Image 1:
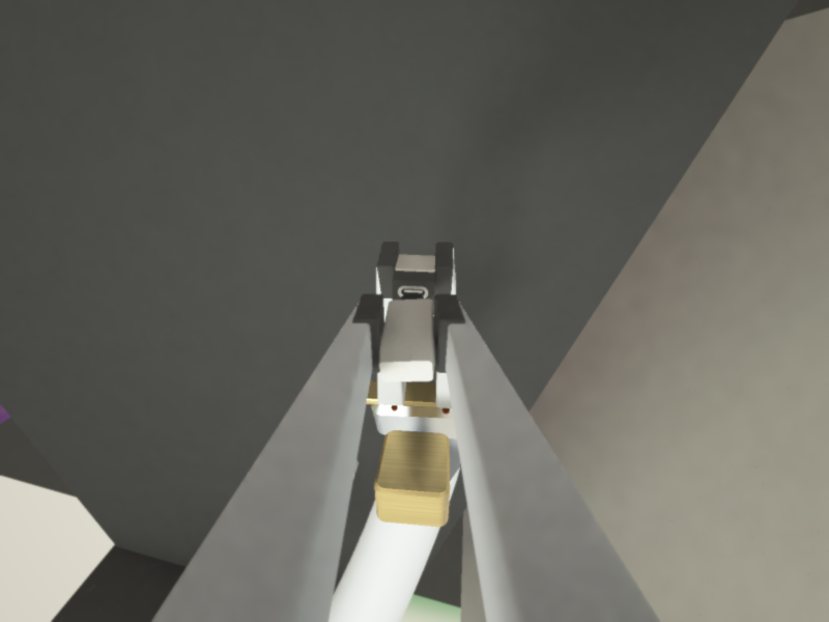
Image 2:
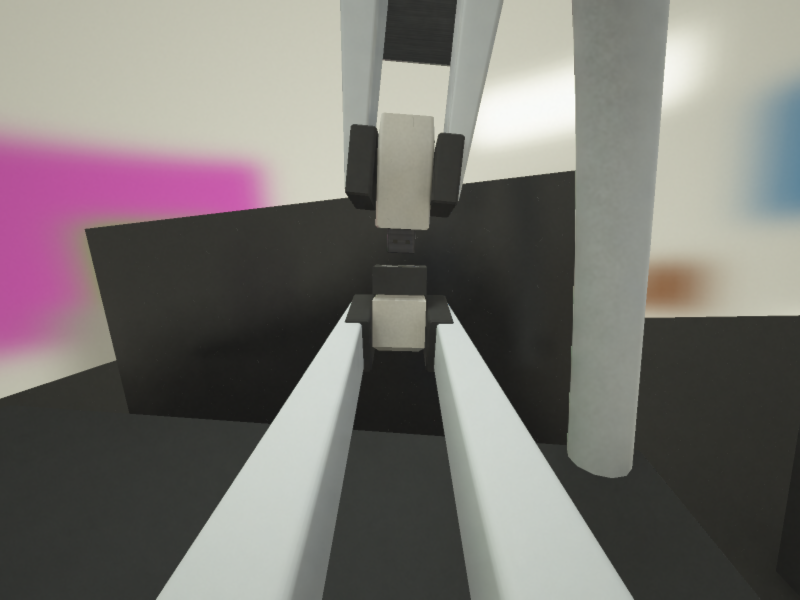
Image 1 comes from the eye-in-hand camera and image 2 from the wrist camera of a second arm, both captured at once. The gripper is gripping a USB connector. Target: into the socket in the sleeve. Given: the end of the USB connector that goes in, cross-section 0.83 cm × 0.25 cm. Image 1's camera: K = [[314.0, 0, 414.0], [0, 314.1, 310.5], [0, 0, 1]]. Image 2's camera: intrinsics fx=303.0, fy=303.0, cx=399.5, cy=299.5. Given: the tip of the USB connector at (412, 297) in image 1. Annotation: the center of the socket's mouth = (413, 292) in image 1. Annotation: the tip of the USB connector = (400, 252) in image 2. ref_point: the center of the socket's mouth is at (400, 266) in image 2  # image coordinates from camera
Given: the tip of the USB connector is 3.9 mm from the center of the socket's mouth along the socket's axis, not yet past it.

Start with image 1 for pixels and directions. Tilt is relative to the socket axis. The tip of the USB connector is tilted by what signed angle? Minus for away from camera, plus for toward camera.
+3°
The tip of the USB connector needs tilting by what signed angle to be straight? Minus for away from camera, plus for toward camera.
-3°
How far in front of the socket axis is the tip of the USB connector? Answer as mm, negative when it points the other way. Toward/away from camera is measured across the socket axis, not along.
0.1
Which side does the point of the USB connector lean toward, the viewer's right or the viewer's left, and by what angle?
The viewer's left, 2°
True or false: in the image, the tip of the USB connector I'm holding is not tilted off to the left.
False
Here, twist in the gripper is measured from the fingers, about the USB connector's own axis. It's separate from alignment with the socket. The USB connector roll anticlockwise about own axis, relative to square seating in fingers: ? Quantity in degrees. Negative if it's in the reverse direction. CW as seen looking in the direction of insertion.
5
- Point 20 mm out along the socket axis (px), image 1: (408, 323)
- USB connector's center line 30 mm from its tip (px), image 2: (405, 142)
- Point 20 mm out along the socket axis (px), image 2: (401, 196)
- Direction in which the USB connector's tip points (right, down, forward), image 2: [-0.05, 0.97, 0.23]
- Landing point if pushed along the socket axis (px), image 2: (400, 266)
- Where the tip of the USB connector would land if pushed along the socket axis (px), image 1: (413, 292)
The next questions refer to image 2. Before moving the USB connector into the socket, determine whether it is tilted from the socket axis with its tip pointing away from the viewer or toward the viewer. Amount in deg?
Away, 3°
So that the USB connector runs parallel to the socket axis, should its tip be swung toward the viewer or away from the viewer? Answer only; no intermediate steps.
Toward
